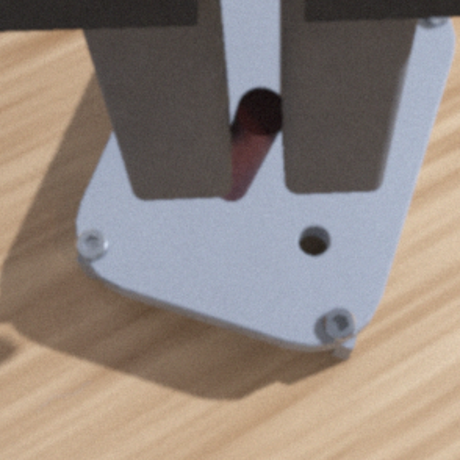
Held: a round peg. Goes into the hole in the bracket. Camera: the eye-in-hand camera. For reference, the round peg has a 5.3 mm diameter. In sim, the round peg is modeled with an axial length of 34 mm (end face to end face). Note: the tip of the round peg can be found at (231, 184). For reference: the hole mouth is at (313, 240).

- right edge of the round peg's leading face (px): (248, 185)
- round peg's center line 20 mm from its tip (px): (246, 148)
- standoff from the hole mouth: 20.8 mm
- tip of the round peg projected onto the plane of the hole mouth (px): (236, 235)
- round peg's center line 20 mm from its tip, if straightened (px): (223, 115)

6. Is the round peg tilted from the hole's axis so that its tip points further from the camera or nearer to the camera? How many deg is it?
12 degrees further

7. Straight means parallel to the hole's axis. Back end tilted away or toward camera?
toward

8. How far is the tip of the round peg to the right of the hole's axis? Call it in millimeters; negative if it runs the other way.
-13.2

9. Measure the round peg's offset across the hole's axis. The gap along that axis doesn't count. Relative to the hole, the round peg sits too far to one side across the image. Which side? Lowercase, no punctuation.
left

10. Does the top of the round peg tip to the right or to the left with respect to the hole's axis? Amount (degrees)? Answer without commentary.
8 degrees right

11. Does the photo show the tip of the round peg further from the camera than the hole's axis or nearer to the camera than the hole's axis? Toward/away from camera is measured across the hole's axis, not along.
further

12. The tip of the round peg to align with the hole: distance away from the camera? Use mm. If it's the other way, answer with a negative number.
-0.7

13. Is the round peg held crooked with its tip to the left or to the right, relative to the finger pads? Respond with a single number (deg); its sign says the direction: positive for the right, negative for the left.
-8
